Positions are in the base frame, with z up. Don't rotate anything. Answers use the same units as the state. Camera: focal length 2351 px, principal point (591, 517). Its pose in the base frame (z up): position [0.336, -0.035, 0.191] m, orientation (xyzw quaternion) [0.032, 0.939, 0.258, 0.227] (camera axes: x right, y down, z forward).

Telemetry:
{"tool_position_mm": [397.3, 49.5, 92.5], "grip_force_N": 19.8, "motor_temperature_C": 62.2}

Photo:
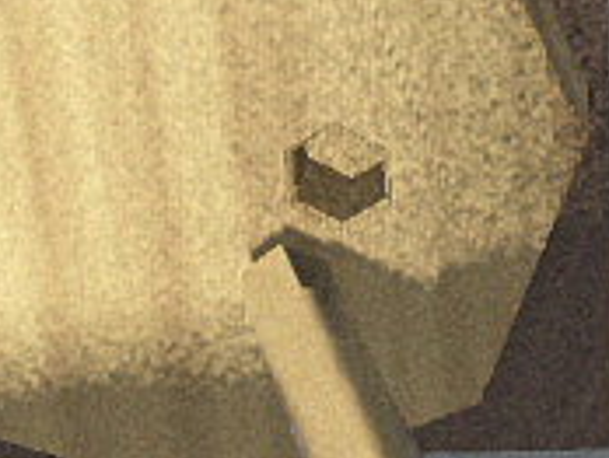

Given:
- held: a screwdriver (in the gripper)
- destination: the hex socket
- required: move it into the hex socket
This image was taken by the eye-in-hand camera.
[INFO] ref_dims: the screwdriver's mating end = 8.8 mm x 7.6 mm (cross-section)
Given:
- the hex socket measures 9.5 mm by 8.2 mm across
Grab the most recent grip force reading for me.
19.8 N
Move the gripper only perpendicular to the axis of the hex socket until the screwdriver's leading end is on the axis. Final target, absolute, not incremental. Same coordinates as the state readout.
[391.5, 42.5, 90.4]
